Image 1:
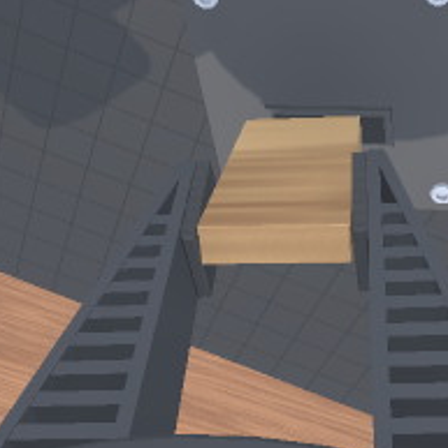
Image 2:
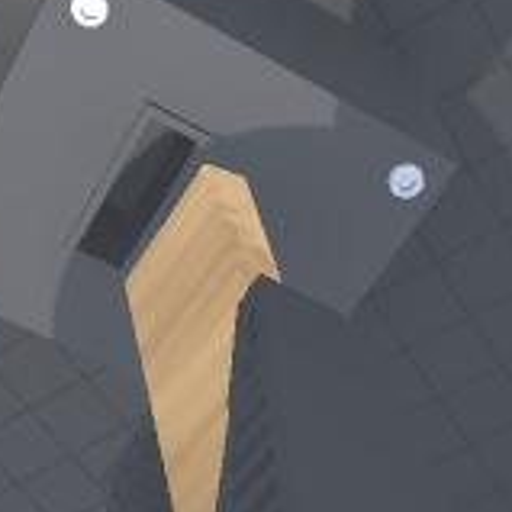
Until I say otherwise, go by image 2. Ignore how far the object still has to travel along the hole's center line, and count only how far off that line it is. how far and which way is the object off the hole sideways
7.0 mm right

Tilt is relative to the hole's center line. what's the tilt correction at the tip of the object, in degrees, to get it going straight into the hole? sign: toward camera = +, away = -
-13°

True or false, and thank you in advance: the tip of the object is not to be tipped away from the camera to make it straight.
False

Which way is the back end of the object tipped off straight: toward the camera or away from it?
The back end is tipped away from the camera.

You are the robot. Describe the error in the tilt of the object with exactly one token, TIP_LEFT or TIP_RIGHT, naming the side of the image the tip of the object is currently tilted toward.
TIP_LEFT

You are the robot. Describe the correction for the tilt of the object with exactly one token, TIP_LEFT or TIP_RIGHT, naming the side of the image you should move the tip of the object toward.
TIP_RIGHT

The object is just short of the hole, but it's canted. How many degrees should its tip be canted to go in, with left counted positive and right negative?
-14°
